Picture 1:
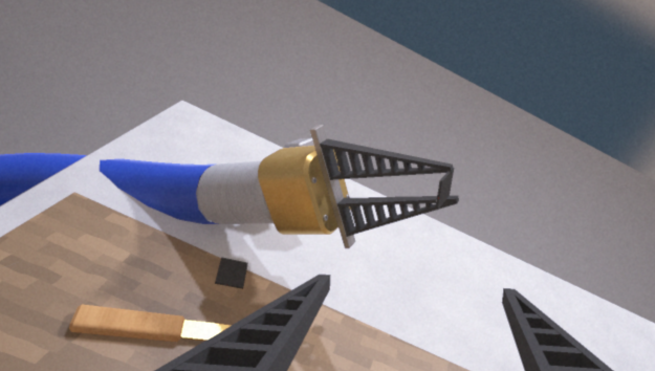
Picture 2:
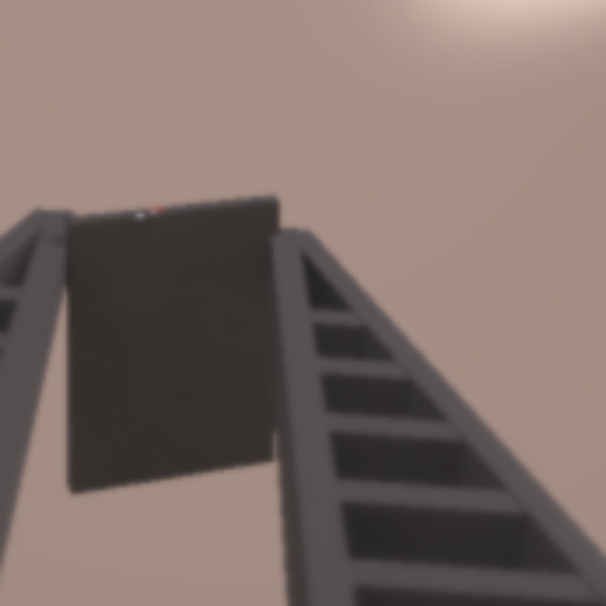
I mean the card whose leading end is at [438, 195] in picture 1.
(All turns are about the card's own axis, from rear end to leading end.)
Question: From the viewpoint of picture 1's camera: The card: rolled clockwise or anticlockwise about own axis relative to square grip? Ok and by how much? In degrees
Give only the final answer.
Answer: Clockwise, 18°

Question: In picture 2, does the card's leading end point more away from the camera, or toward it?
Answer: Away

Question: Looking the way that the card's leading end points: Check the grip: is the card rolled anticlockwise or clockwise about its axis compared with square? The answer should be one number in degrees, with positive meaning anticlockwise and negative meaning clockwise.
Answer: 18
